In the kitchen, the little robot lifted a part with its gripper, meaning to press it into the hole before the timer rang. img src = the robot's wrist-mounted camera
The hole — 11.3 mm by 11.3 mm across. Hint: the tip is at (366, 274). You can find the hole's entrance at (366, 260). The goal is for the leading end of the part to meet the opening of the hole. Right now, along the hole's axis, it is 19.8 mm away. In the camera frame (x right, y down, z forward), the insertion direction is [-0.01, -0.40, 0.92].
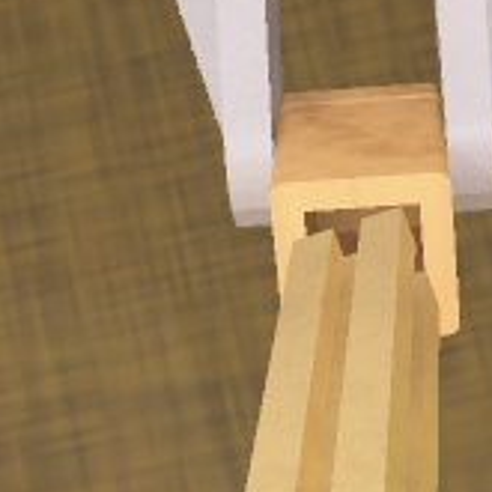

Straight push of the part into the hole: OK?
Not yet. Tilt the part's back end 2° to the right, pivoting on its tip. Twist it 16° clockwise, as seen from its back end. Move the part 0.78 cm away from the viewer. Then guide it straight in.
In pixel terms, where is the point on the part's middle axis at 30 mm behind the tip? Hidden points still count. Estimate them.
(351, 434)
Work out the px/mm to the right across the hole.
10.2
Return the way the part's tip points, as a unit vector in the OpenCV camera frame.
[0.03, -0.37, 0.93]
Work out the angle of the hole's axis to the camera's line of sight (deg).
25°
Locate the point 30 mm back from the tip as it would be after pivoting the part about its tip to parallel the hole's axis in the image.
(367, 446)
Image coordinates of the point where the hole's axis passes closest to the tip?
(366, 353)
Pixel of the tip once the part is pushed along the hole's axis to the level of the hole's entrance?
(366, 186)
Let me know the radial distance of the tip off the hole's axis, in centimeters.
0.78 cm
